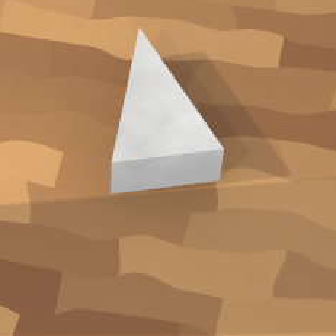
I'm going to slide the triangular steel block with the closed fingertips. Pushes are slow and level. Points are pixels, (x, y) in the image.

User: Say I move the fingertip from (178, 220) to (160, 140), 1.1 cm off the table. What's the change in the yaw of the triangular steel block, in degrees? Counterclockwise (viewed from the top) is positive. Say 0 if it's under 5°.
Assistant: 0
